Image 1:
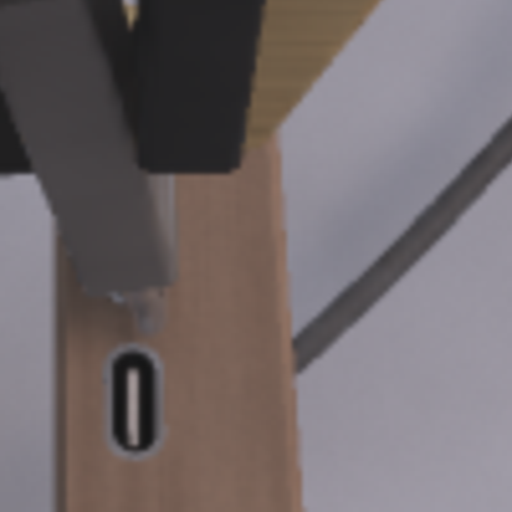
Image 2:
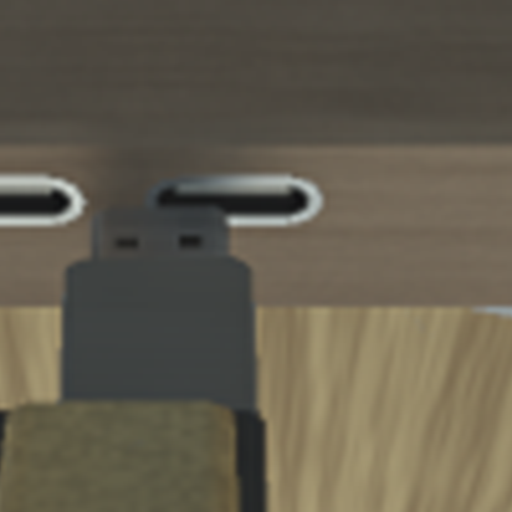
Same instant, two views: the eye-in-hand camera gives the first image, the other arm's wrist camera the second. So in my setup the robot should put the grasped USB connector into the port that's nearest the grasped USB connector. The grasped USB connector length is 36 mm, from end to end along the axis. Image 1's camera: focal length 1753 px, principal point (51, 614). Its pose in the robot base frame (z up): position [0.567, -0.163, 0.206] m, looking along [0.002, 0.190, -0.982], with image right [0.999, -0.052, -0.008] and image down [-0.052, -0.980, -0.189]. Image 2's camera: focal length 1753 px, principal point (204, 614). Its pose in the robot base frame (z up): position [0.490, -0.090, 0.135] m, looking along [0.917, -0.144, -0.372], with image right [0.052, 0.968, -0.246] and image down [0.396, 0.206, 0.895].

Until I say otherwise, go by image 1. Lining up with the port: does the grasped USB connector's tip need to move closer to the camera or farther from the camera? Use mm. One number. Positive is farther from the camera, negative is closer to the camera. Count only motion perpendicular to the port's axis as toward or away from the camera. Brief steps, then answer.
Image 1: tip at (150, 293), port at (131, 251)
Image 2: tip at (159, 221), port at (233, 200)
Let g be the gap along the axis, d the offset away from image 1's camera, and s the offset to the right in image 1
s ≈ 1.8 mm
In image 1 it looks -3.1 mm out along the axis: 0.6 g + 0.8 d - 0.01 s = -3.1
In image 2 it looks 1.2 mm out along the axis: 0.81 g + 0.06 d + 0.58 s = 1.2
Solving: g = 0.5 mm, d = -4.2 mm
So: 4.2

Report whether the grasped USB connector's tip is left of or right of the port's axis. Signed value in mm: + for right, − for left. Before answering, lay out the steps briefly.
Tip at (150, 293), port at (131, 251)
Gap along the axis ≈ 0.4 mm
Pushed straight in, it lands at (150, 296)
Its miss has a component of 22.7 px right
Scale that way ≈ 12.61 px/mm
Offset = 22.7 / 12.61 = 1.8 mm
So: 1.8
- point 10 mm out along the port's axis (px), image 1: (136, 169)
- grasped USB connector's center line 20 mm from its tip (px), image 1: (91, 122)
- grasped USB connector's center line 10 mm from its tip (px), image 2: (159, 339)
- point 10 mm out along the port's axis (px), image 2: (234, 348)
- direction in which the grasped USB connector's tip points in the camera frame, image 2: [-0.02, -0.80, 0.60]
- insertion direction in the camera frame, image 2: [0.00, -0.93, 0.38]
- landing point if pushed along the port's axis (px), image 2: (159, 215)

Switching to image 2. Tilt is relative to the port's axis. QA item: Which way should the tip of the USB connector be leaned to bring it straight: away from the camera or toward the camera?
The tip should be leaned 15° toward the camera.

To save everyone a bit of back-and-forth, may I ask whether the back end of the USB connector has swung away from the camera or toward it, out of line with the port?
Toward
